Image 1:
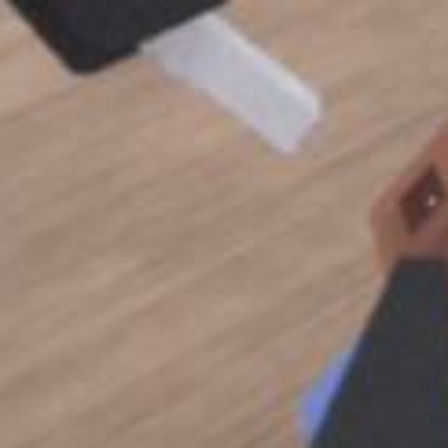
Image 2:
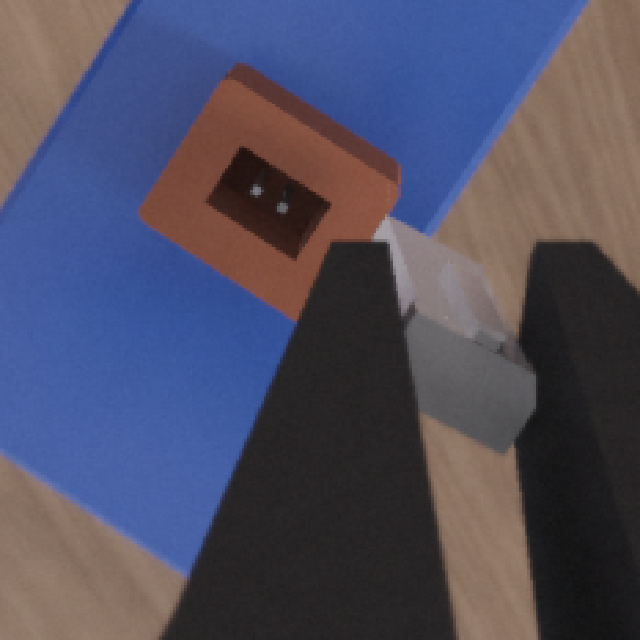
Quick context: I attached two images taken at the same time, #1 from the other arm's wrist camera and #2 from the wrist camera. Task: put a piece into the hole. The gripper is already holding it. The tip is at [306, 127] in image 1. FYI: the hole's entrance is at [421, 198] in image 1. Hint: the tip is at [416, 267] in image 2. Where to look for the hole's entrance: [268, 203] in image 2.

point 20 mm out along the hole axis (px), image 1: [260, 82]
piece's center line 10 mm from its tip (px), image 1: [229, 66]
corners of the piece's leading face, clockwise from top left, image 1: [321, 99], [321, 119], [290, 156], [290, 134]
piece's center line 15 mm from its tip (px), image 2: [443, 338]
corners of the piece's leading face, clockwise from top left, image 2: [386, 213], [480, 264], [446, 321], [352, 270]
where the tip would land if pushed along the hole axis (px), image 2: [416, 238]
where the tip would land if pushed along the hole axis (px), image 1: [380, 180]
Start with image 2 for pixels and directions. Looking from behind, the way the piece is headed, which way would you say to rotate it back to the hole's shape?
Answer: Clockwise.
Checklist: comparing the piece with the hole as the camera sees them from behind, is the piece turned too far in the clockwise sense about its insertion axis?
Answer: No
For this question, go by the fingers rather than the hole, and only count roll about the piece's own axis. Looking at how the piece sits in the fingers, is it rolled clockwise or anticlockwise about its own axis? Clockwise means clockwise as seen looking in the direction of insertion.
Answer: clockwise
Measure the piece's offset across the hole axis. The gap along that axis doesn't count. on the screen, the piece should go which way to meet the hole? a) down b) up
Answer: b
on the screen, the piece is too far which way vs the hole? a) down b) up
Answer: a
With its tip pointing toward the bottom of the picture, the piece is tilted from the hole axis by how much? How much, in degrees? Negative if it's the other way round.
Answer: -5
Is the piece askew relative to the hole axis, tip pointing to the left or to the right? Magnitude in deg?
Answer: left, 7°
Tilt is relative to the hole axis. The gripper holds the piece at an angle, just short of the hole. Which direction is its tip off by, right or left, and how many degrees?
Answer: Left, 7 degrees
